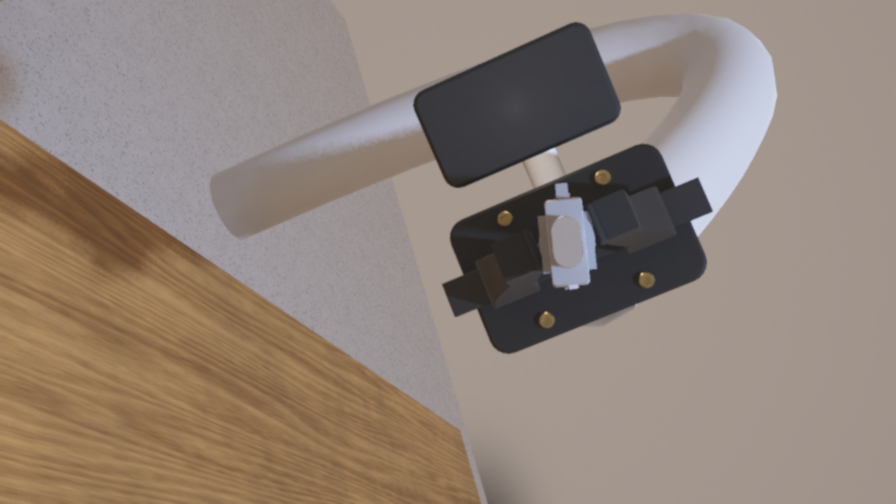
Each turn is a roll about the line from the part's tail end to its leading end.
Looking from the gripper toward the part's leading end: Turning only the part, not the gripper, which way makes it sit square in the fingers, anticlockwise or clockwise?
clockwise

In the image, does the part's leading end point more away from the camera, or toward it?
toward

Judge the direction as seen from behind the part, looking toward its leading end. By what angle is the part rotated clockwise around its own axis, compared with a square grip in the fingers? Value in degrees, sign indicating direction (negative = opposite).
-16.9

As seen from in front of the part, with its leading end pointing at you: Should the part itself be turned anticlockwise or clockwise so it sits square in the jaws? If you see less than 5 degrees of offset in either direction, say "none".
anticlockwise

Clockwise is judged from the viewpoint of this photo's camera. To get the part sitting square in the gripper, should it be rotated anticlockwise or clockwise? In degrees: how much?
anticlockwise, 16.9 degrees
